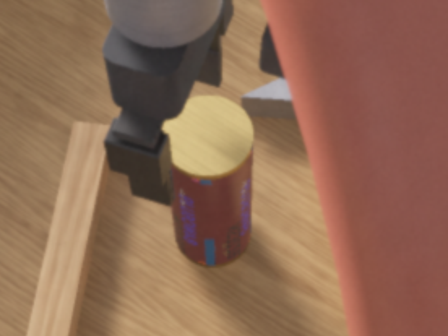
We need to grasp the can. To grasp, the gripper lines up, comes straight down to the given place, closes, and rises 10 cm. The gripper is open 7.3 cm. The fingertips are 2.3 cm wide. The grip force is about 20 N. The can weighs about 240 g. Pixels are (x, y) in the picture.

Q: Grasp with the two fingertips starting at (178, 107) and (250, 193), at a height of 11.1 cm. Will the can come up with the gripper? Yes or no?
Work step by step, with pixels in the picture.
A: Way in: clear.
The fingers overlap it by 2.3 cm from their tips.
Width at the pads: 5.2 cm
Once gripped, the pads press on it head-on.
Weight: about 240 g
Center of mass: (210, 188), 0.4 cm horizontally from the middle of where it's gripped
The pads can hold that.
Answer: Yes
